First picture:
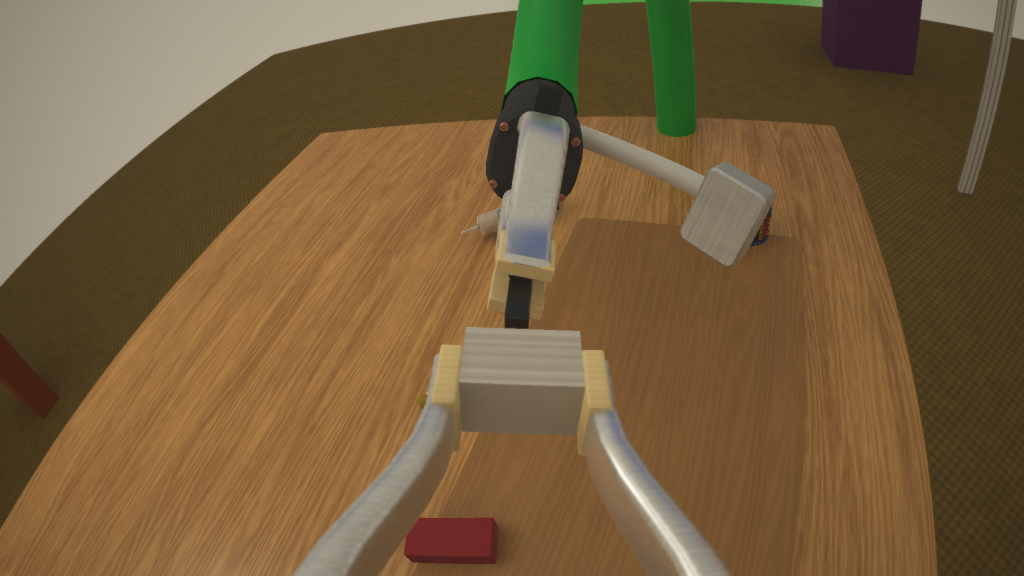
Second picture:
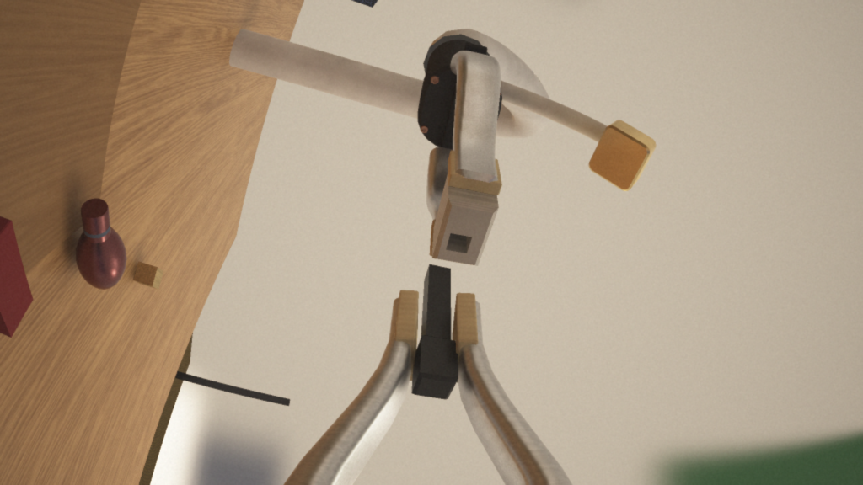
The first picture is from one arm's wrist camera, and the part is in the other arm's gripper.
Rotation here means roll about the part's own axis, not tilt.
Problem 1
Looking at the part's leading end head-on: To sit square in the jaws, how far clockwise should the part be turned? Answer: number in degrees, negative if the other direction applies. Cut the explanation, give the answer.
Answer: 11.6

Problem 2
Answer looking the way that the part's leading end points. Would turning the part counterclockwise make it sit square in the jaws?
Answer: Yes
